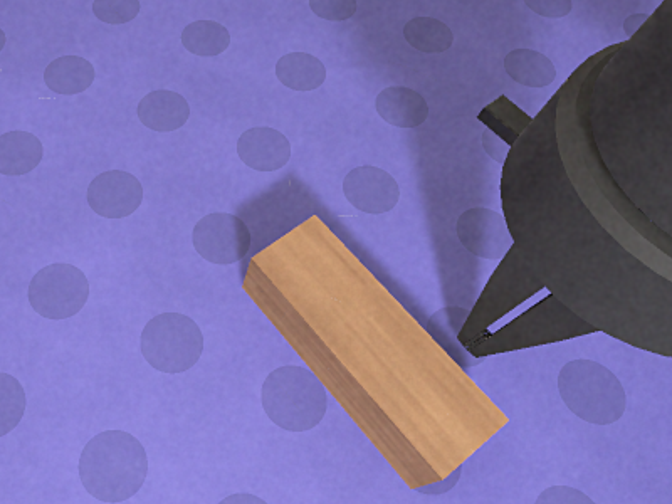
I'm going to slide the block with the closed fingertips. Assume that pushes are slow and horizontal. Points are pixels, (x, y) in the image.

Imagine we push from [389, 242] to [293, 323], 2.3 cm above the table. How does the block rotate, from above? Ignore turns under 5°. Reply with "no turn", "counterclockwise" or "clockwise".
counterclockwise
